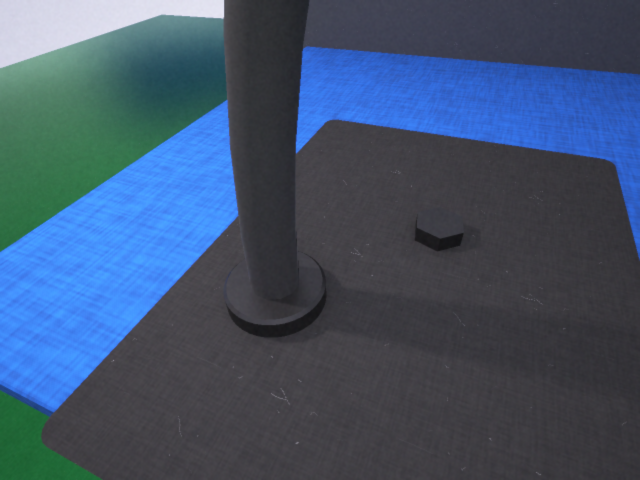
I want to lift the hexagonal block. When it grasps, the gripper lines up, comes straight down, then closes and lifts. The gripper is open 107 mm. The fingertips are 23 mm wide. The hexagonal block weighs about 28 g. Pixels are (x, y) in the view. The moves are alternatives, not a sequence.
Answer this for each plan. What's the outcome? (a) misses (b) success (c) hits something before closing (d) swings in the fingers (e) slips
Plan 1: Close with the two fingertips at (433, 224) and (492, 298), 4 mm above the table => c
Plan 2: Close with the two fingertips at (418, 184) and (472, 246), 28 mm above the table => a
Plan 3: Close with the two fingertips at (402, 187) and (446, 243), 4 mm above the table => c
